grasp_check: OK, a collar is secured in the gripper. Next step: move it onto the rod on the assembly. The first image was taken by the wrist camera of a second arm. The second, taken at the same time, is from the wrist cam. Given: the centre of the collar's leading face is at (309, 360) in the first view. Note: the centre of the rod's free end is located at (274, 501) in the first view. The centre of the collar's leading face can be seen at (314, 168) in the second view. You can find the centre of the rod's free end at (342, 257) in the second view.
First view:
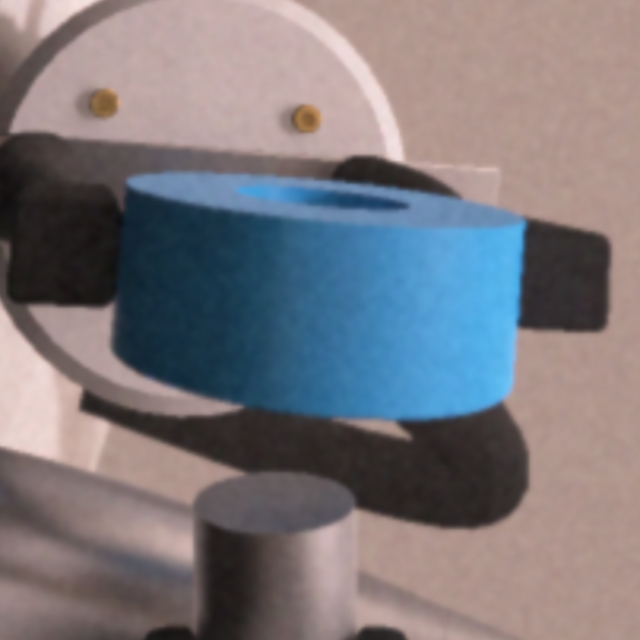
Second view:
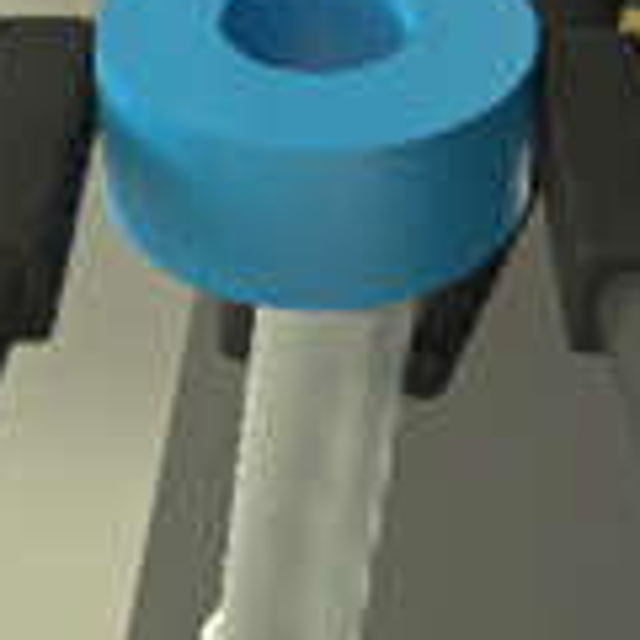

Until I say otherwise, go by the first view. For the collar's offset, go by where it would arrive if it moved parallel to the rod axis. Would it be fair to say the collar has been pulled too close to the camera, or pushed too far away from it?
pushed
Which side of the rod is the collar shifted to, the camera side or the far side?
The far side, 3.0 mm.
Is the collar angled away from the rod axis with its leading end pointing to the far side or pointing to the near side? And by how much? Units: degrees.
1.3 degrees to the near side
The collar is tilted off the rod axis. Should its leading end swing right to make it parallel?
Yes
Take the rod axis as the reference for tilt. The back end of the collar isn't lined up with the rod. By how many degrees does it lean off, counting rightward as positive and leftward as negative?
+5.7°
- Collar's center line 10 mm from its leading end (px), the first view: (319, 240)
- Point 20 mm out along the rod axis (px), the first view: (272, 251)
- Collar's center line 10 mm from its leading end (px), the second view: (315, 59)
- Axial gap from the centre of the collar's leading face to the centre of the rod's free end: 10.4 mm
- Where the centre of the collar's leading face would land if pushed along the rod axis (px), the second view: (301, 273)
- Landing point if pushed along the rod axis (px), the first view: (310, 487)
